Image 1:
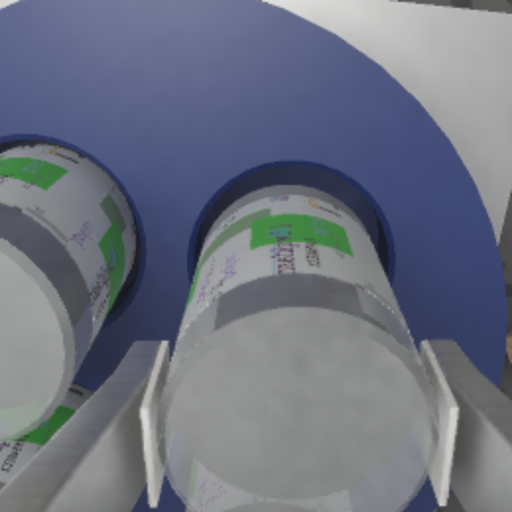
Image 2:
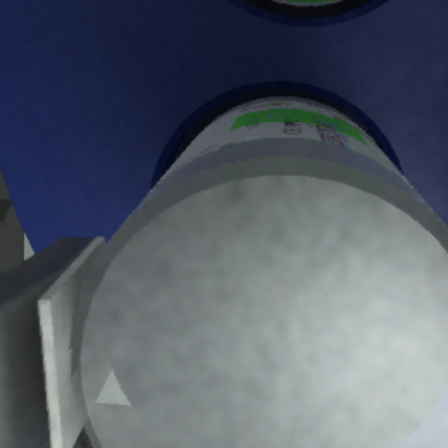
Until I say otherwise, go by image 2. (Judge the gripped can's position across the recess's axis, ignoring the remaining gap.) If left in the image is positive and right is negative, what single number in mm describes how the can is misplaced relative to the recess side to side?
-1.2 mm
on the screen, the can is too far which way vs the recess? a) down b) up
b
